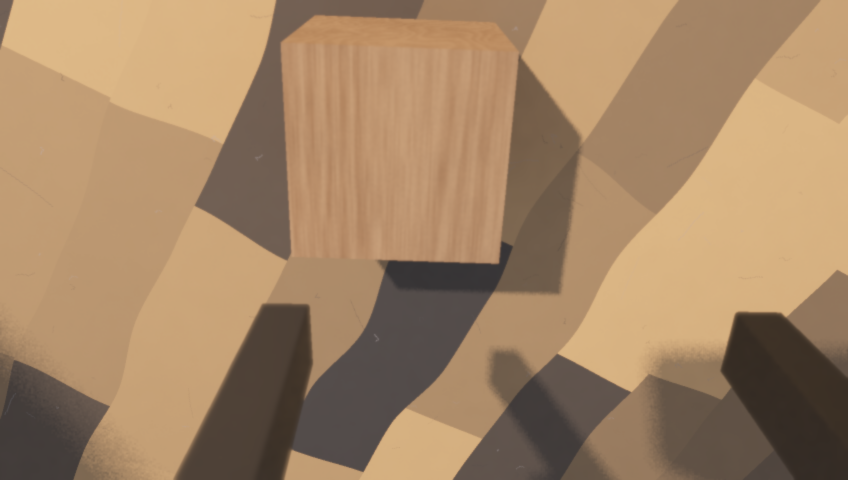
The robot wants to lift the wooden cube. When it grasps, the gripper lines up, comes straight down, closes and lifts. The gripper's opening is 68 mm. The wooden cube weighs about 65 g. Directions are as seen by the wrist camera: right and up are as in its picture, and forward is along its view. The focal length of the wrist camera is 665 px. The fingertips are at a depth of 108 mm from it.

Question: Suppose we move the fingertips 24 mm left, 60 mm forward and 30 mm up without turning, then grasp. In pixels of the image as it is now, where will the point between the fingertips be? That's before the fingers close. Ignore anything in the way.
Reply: (392, 184)

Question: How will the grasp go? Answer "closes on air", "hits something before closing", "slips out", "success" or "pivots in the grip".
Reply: success
